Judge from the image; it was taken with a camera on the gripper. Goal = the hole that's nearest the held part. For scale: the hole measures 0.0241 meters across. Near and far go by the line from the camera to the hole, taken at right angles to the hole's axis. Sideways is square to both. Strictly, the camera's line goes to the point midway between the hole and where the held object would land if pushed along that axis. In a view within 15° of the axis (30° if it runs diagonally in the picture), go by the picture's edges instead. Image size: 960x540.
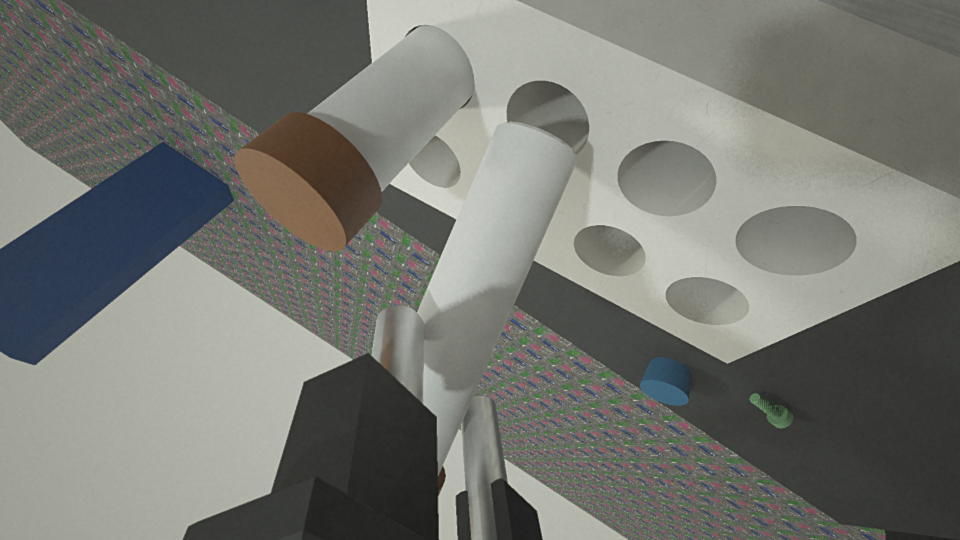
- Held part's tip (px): [537, 141]
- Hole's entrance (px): [546, 124]
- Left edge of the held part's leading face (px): [501, 125]
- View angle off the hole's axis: 38 degrees
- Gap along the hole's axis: 9 mm
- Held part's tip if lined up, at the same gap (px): [533, 142]
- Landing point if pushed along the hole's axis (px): [550, 123]
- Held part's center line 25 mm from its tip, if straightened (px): [494, 203]
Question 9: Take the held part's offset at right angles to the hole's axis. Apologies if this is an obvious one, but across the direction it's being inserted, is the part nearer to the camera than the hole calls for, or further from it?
nearer
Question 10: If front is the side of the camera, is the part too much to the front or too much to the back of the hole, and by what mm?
Too much to the front, 1 mm.
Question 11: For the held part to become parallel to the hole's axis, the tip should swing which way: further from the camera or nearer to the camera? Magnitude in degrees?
33 degrees further
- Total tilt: 34 degrees
